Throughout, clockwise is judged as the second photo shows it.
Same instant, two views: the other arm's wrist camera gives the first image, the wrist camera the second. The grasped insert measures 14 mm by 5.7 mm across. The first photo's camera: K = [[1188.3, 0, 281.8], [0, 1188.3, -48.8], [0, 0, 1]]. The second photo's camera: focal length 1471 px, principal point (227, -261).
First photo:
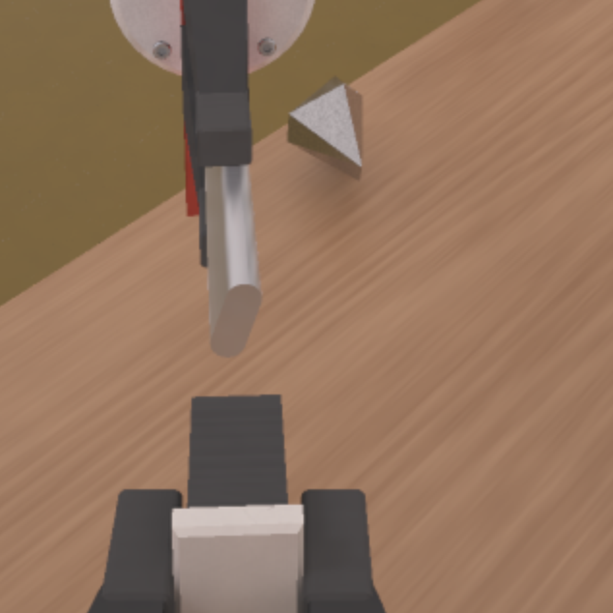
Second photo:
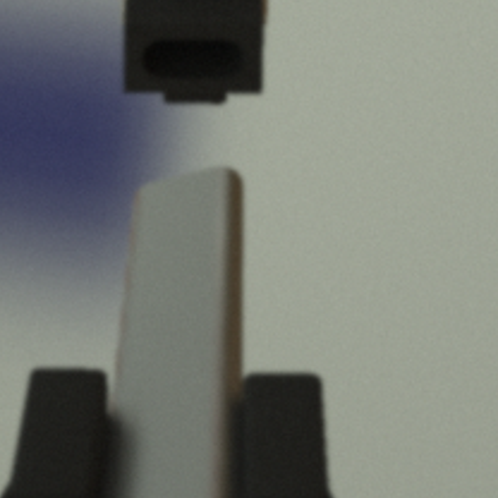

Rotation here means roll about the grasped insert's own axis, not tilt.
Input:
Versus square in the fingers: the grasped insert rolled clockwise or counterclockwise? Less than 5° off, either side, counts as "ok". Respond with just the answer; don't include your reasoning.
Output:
Counterclockwise

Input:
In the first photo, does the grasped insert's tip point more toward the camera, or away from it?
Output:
Toward
